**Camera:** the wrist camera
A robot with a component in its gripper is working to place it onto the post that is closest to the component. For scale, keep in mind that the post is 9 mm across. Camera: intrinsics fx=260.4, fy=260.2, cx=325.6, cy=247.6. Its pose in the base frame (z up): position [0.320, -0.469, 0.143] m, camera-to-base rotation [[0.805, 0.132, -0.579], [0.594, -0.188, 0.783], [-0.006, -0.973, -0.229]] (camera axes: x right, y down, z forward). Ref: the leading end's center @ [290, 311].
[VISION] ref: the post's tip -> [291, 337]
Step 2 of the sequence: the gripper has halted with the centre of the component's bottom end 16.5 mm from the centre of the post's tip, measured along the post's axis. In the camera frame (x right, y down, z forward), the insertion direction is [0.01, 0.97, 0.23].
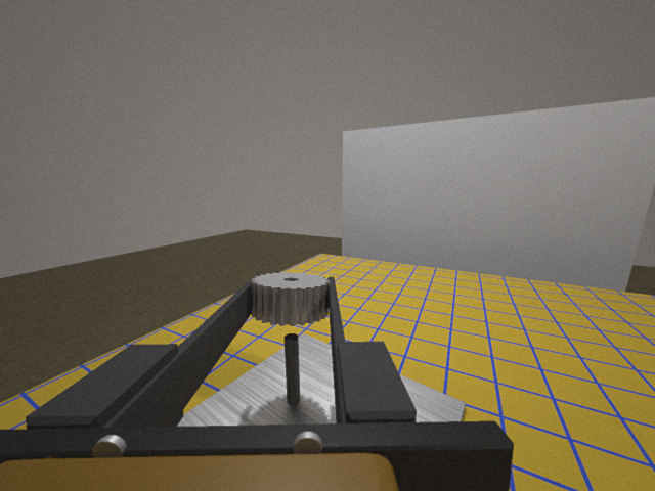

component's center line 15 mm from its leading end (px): [291, 287]
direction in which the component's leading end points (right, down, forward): [-0.04, 1.00, 0.09]
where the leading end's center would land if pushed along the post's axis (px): [291, 335]
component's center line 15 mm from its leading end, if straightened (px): [289, 288]
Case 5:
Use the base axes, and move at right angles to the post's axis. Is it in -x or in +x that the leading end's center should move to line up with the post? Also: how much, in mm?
1.1 mm +x
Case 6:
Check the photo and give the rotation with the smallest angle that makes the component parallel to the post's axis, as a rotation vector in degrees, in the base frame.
[8, 3, 0]
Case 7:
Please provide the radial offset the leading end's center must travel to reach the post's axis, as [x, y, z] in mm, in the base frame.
[1.1, -1.4, 0.0]
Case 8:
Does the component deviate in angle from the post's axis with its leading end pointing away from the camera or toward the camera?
toward
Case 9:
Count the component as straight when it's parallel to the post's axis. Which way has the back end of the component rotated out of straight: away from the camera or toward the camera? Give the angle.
Away from the camera, 8°
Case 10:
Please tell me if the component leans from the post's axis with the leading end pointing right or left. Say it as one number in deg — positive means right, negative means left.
-4
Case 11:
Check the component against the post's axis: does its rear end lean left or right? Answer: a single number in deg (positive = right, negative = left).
+4
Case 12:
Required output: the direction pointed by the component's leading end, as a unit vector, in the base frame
[0.05, -0.14, -0.99]
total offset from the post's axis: 1.8 mm
